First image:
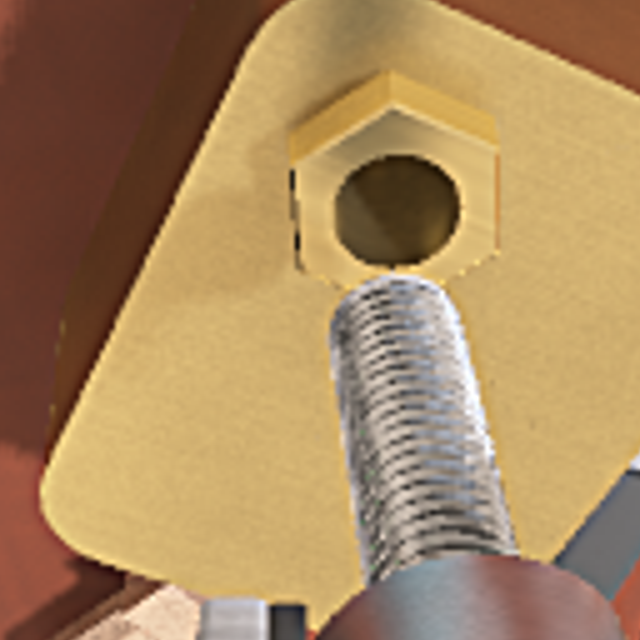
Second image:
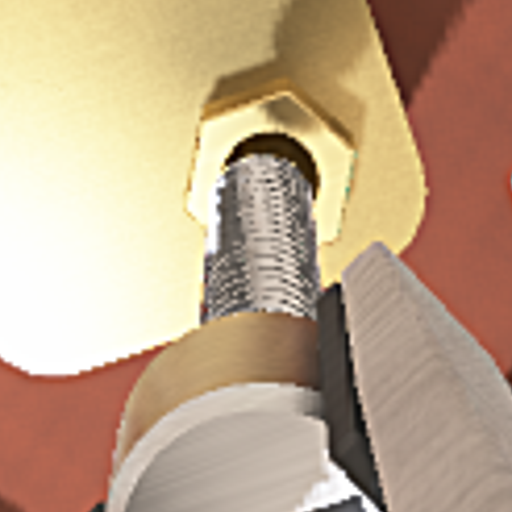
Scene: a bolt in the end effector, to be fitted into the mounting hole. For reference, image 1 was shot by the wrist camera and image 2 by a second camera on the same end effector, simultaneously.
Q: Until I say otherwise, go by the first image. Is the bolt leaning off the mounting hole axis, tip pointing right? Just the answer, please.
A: No
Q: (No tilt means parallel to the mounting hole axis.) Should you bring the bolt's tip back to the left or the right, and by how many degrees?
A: The right, 3°
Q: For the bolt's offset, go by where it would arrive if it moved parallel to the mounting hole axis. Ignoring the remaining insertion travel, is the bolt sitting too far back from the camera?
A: Yes.
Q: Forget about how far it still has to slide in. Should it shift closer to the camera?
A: Yes
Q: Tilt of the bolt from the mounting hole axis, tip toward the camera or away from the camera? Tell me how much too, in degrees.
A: Away, 2°
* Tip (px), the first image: [393, 328]
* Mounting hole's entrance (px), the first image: [396, 213]
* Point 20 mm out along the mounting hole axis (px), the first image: [412, 338]
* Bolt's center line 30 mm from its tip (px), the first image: [436, 543]
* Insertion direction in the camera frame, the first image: [0.00, -0.72, 0.69]
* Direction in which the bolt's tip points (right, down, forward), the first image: [-0.04, -0.69, 0.73]
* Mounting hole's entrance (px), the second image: [269, 181]
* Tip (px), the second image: [261, 204]
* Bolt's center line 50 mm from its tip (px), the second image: [262, 494]
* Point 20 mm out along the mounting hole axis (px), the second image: [270, 247]
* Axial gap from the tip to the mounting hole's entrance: 15 mm
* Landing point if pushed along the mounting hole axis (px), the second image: [261, 159]
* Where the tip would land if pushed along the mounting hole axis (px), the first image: [382, 237]
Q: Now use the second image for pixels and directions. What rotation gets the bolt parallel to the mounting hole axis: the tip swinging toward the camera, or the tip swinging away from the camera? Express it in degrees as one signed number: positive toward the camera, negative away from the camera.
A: -4
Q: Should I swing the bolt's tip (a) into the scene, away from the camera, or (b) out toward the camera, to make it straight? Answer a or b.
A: a
